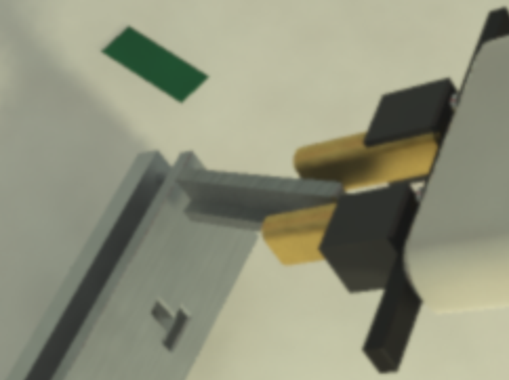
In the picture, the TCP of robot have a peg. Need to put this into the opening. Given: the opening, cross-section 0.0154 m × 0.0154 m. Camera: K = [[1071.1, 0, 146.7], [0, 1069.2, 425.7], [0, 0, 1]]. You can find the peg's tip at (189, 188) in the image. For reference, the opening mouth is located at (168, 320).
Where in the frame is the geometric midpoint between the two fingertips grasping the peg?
(290, 206)

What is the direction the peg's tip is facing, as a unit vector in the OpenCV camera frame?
[-0.58, -0.25, 0.78]

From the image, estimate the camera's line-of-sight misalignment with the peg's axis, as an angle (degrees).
38 deg

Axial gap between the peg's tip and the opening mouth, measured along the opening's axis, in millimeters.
10.4 mm

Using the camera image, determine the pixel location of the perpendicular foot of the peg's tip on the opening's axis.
(190, 319)

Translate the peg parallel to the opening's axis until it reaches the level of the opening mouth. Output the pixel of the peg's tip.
(168, 192)

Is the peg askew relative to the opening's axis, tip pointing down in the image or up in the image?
Up

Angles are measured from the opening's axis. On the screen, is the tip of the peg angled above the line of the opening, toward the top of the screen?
Yes

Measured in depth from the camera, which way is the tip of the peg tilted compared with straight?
Away from the camera

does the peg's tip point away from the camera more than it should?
yes

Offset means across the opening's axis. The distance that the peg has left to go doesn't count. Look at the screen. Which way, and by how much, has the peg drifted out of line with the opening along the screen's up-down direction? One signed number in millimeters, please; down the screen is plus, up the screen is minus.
-43.8 mm

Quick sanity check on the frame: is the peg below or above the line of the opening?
Above
